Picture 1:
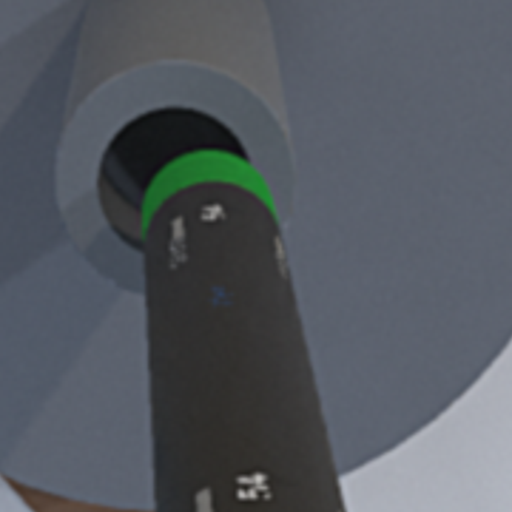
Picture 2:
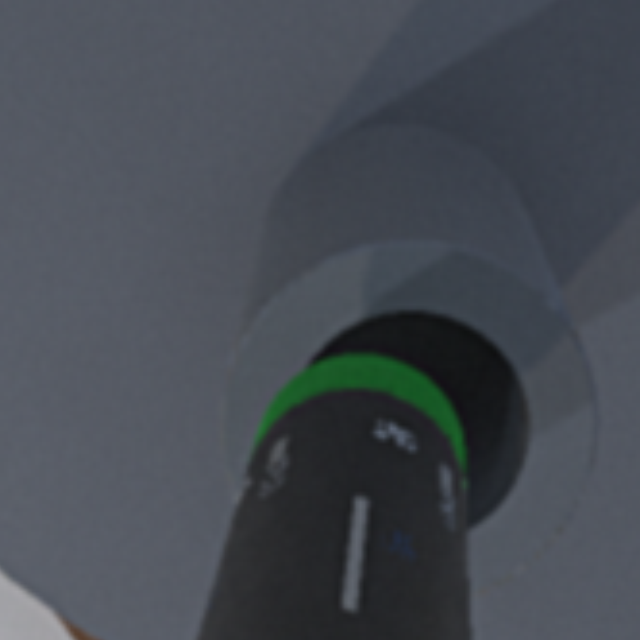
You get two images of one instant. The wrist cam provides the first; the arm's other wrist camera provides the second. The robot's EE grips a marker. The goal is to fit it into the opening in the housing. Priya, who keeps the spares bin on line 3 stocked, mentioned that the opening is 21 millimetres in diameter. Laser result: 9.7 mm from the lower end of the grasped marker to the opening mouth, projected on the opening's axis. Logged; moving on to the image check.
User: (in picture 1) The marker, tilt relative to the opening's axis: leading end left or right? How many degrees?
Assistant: 2 degrees left
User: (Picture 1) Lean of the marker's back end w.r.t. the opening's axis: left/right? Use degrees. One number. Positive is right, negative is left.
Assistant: +2
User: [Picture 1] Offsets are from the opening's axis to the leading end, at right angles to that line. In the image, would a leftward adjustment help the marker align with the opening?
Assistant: Yes
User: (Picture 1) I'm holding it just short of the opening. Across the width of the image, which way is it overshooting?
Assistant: To the right.
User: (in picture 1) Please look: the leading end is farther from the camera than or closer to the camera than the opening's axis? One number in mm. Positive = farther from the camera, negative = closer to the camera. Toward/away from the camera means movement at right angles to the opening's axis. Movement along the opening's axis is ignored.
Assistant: +0.5
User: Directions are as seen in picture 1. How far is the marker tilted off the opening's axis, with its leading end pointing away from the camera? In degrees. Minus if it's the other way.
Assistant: 0
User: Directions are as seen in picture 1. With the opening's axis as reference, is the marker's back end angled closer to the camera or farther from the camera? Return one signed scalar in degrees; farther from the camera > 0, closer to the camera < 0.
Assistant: 0
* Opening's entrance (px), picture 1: (175, 185)
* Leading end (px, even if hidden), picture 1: (207, 214)
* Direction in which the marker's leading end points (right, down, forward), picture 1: [-0.03, -0.57, 0.82]
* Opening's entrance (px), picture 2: (408, 431)
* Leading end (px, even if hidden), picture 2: (359, 454)
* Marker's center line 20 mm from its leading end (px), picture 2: (350, 527)
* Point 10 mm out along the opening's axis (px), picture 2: (411, 463)
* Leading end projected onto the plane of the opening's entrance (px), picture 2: (359, 423)
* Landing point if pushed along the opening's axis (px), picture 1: (206, 189)
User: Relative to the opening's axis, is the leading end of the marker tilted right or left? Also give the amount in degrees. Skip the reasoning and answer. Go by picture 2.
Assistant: 2 degrees right
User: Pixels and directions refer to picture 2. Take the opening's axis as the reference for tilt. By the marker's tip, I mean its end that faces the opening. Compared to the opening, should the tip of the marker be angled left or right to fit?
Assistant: Left.
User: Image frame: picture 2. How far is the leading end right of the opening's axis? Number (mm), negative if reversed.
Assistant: -4.2
